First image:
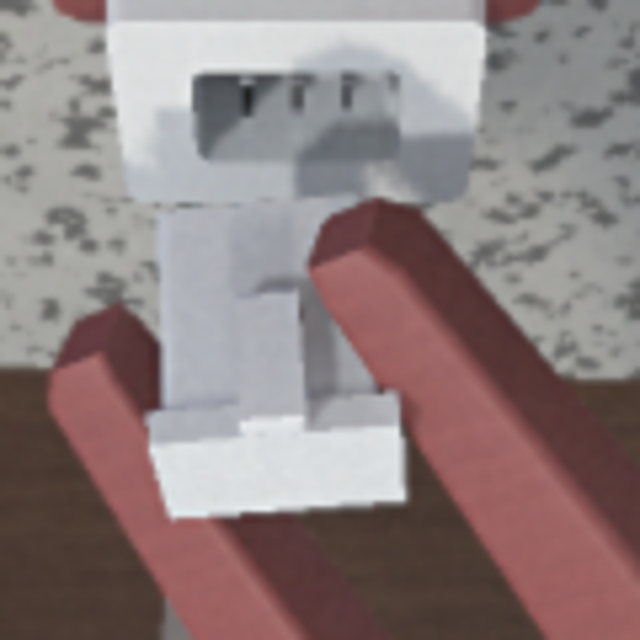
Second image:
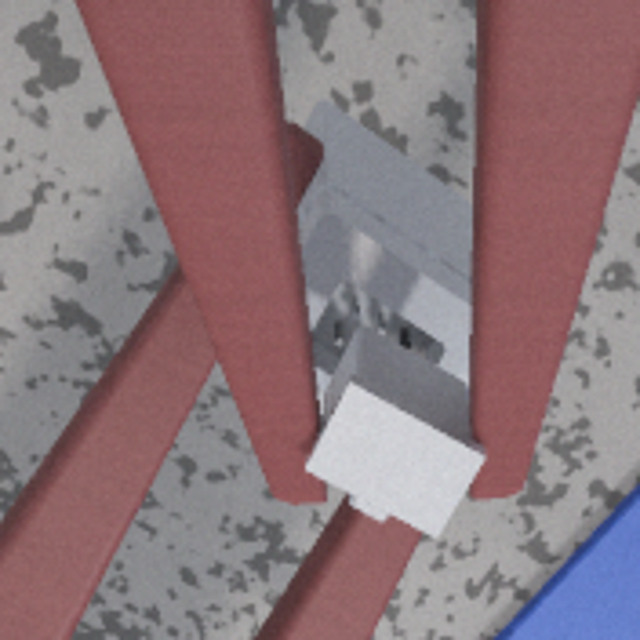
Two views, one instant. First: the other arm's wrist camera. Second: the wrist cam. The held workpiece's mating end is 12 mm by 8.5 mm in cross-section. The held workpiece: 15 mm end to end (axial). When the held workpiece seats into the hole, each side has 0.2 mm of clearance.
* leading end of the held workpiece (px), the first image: (267, 240)
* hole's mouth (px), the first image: (297, 118)
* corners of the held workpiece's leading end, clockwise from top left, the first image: (154, 206), (366, 189), (372, 271), (173, 288)
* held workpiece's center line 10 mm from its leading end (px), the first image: (276, 390)
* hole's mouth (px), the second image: (373, 351)
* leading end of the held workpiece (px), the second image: (395, 391)
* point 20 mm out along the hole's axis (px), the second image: (381, 441)
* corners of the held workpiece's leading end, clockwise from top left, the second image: (360, 320), (471, 384), (428, 457), (320, 398)
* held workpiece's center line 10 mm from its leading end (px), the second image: (395, 437)
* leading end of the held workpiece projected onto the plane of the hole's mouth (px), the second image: (391, 357)
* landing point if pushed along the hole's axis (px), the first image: (266, 123)
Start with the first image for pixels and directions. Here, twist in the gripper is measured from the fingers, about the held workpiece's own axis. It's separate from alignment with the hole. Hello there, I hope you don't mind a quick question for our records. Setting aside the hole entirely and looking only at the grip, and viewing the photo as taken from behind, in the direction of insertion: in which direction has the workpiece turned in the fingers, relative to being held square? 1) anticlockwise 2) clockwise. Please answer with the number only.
2
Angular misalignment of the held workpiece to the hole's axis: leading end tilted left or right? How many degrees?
2.7 degrees left
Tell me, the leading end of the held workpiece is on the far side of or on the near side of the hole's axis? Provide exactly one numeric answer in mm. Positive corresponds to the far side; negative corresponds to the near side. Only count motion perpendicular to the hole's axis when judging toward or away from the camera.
+1
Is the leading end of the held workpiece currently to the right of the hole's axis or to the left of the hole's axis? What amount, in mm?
2 mm left
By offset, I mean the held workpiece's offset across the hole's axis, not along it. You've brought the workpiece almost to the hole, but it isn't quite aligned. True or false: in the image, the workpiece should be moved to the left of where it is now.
False
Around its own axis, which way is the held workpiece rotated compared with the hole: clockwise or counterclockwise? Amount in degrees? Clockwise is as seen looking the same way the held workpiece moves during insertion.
3.7 degrees counterclockwise
